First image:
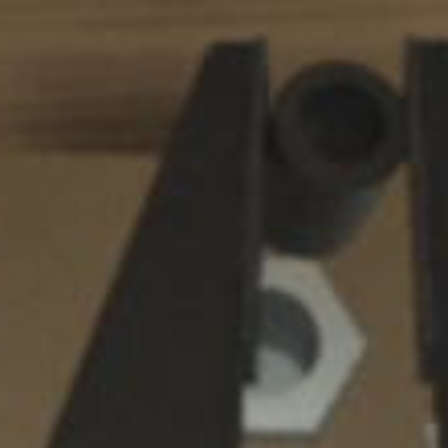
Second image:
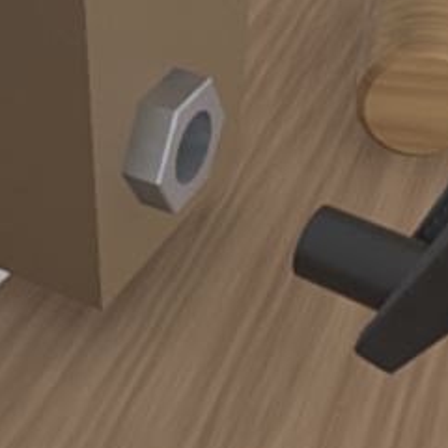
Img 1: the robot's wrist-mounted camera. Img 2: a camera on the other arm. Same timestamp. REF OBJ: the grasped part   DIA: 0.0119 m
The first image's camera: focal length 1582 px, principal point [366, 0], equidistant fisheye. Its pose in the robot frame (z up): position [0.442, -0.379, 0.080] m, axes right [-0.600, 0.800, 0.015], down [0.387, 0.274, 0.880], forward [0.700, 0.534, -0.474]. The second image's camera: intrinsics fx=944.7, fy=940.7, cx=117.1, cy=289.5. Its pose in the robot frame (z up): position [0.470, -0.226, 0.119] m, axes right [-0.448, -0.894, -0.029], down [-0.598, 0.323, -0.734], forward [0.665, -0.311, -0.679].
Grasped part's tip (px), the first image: [304, 200]
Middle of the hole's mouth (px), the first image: [263, 341]
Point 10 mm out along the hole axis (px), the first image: [265, 313]
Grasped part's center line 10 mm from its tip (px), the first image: [323, 161]
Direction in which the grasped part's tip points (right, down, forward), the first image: [-0.20, 0.46, 0.86]
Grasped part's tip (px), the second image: [312, 240]
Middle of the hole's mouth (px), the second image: [193, 148]
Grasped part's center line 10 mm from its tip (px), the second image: [373, 266]
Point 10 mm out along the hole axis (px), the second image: [251, 166]
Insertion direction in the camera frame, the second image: [-0.85, -0.34, 0.40]
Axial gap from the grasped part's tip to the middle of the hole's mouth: 22 mm
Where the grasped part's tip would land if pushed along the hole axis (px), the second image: [183, 197]
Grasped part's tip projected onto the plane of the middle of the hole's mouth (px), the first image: [294, 274]
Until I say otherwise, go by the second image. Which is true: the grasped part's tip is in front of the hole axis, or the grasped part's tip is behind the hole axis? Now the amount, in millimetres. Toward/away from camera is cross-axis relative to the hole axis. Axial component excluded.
Behind, 2 mm
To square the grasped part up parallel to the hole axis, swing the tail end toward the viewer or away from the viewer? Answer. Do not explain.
Away
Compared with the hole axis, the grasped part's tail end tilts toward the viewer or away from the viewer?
Toward
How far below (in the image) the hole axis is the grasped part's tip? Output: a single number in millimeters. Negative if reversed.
8
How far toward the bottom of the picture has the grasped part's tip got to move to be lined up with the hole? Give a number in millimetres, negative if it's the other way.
-8
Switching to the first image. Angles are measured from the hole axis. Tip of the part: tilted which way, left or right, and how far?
7° to the left
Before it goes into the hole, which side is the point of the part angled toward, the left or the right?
It's angled toward the left.
